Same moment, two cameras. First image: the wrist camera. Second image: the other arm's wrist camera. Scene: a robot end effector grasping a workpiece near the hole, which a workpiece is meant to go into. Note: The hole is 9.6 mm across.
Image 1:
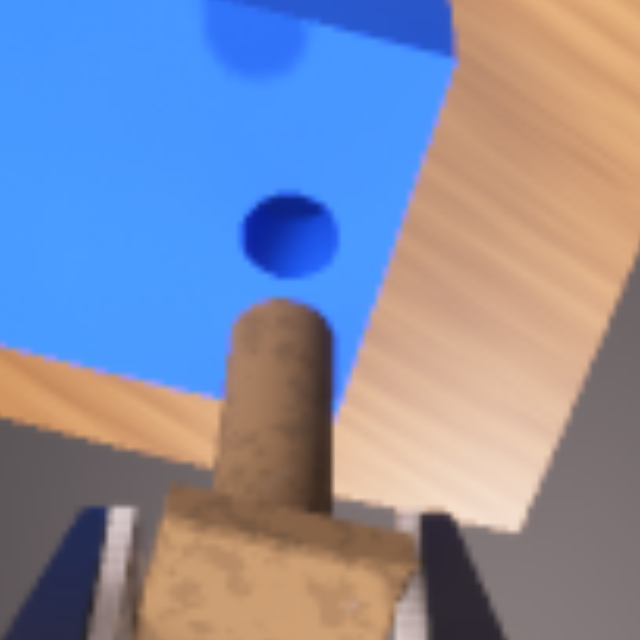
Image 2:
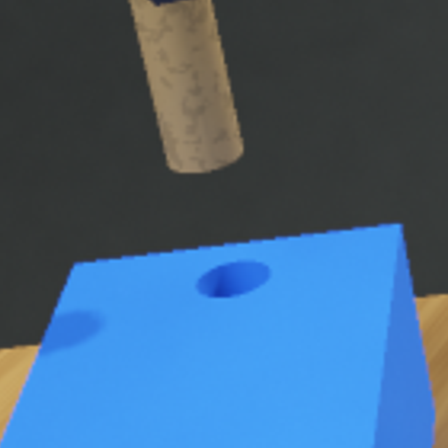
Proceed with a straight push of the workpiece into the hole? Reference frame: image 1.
Yes. It's lined up and straight, so push it straight in.
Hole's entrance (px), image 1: (290, 236)
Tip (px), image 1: (282, 342)
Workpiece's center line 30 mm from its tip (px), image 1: (265, 579)
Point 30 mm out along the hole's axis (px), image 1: (276, 431)
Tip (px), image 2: (205, 156)
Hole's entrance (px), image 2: (233, 279)
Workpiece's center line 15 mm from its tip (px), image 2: (180, 44)
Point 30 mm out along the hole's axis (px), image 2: (184, 63)
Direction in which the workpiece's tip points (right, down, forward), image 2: [0.11, 0.90, 0.43]
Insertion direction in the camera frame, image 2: [0.11, 0.90, 0.43]
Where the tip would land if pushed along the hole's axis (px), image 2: (233, 279)
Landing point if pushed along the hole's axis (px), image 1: (290, 236)
